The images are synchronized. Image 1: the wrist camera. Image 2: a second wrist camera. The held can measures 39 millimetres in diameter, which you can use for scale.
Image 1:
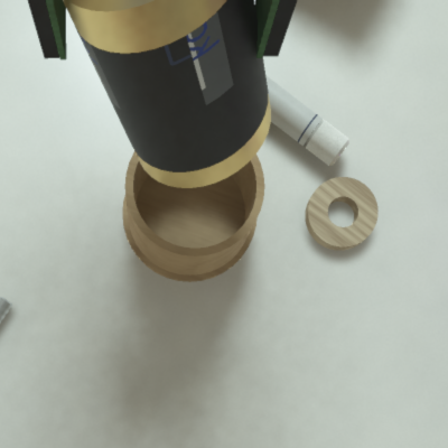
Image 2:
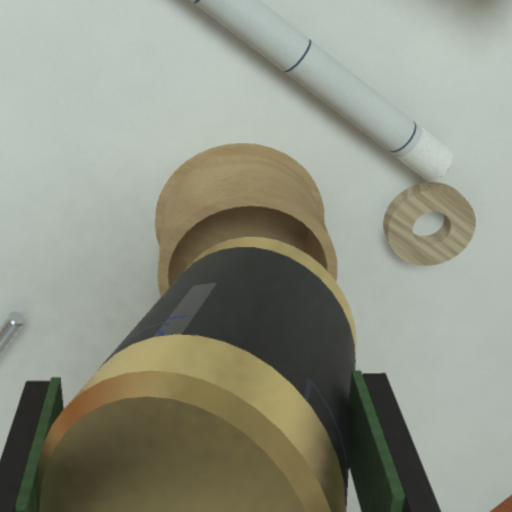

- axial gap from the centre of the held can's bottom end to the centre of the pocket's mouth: 23.3 mm
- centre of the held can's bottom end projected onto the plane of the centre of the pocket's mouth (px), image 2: [250, 257]
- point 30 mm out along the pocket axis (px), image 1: [203, 140]
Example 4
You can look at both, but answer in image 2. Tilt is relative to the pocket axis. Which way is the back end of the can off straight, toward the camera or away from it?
Toward the camera, by 18.8°.
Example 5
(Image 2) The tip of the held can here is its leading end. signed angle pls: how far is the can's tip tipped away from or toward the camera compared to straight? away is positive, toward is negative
+18.8°
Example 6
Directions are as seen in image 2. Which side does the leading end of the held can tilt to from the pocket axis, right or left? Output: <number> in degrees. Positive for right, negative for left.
15.1
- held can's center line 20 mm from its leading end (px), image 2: [240, 376]
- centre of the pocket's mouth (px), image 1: [194, 186]
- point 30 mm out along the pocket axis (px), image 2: [262, 371]
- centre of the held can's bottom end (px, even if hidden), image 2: [261, 325]
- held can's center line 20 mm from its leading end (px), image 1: [185, 76]
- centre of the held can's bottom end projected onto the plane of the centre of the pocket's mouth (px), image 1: [196, 169]
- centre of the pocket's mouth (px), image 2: [247, 275]
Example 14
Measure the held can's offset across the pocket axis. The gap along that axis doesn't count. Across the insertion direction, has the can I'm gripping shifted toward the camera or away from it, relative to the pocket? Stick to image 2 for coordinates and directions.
It has shifted toward the camera.
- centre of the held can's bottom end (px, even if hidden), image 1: [202, 133]
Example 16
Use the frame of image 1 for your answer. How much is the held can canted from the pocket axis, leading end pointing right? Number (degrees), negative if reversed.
20.6
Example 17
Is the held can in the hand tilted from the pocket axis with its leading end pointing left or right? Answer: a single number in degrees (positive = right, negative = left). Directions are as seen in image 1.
20.6
